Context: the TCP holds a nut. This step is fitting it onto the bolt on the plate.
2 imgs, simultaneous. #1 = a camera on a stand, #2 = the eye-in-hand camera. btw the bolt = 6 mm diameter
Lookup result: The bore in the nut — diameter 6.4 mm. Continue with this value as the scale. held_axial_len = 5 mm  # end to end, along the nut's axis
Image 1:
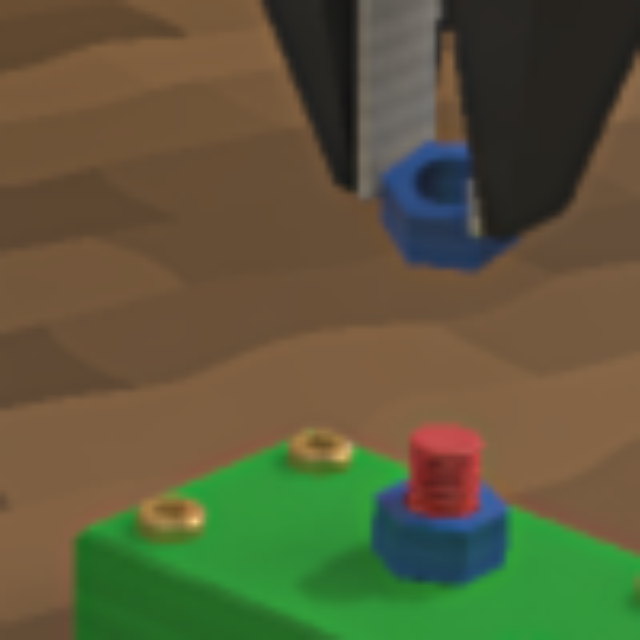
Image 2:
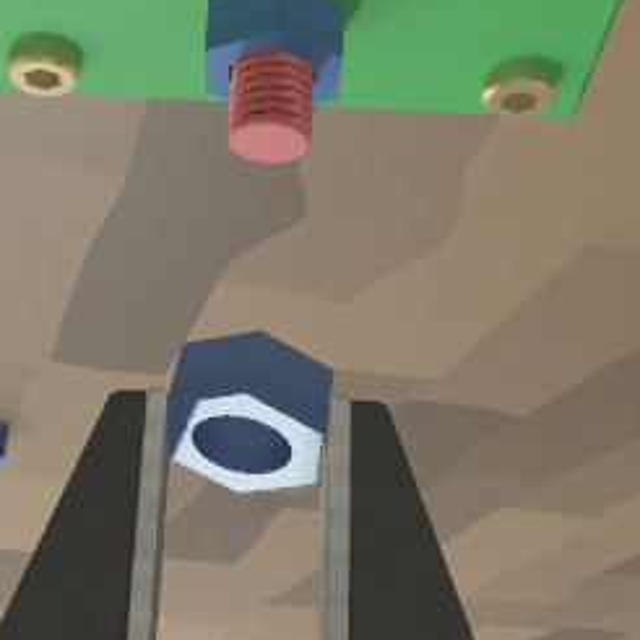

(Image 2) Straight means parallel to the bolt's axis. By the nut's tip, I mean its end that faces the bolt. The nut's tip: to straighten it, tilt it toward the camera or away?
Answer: Toward, by 15.4°.
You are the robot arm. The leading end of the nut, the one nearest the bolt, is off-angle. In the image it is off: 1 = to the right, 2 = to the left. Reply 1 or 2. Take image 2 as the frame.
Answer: 1
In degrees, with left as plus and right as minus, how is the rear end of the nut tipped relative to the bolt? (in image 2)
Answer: +8.4°
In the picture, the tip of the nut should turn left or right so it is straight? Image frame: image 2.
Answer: left
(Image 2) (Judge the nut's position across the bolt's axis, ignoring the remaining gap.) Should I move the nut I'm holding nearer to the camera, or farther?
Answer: I should move it farther.
